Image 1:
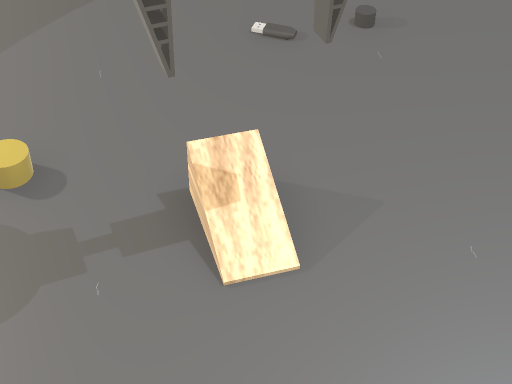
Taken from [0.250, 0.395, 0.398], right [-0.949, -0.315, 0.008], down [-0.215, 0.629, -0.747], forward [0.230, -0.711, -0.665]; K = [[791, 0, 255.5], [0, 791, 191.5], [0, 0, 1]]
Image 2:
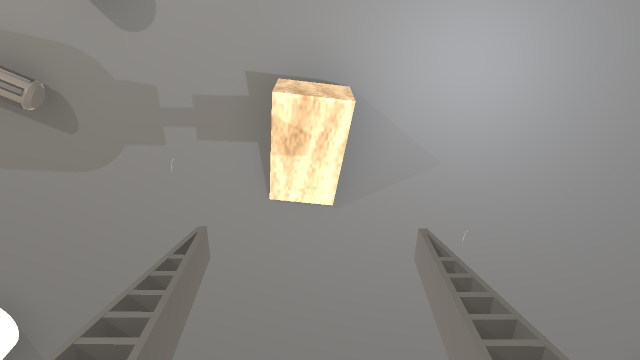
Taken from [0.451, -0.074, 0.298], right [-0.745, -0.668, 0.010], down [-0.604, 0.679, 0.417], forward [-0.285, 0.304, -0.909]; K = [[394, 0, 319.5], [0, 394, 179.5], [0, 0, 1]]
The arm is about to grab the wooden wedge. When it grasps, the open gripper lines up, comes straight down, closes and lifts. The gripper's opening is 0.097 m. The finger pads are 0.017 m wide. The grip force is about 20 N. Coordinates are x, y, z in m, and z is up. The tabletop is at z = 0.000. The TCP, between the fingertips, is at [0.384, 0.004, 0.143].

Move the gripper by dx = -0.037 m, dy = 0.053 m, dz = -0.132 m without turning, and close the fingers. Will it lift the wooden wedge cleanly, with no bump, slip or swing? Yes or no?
No

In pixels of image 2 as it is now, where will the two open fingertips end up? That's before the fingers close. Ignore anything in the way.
[247, 218] and [362, 219]

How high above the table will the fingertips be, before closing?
0.011 m

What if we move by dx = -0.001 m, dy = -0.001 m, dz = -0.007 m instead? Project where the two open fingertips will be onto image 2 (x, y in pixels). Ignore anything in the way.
[215, 235] and [415, 236]

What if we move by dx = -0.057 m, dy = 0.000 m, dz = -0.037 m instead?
[303, 260] and [466, 262]
